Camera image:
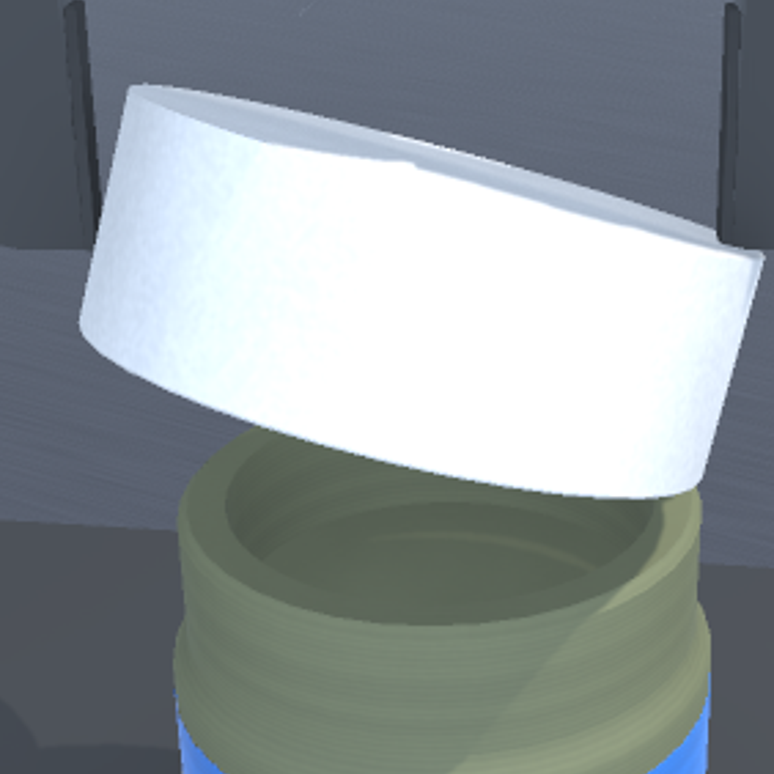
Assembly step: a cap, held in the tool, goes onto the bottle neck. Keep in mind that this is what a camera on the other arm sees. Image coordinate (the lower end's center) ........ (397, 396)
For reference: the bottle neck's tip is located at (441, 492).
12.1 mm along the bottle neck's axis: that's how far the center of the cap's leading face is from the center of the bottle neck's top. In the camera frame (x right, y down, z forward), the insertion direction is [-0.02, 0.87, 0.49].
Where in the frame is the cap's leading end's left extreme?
(82, 319)
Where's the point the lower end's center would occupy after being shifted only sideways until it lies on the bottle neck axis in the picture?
(438, 371)
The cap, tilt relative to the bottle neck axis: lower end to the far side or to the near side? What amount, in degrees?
15 deg to the near side
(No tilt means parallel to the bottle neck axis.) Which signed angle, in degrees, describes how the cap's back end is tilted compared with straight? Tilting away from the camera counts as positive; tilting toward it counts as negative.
+15°
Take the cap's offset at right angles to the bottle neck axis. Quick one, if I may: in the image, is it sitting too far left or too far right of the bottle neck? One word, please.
left
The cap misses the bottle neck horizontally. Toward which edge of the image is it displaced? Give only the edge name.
left
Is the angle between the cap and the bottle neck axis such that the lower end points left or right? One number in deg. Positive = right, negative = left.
-15
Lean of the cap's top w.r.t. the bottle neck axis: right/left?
right
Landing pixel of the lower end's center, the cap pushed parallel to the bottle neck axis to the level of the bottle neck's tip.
(401, 519)
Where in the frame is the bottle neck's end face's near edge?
(447, 625)
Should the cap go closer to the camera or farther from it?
Farther
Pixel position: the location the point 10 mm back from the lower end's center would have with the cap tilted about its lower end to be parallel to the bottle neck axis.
(393, 287)
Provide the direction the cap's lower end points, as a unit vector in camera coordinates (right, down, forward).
[-0.26, 0.94, 0.21]
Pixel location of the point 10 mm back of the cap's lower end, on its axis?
(425, 283)
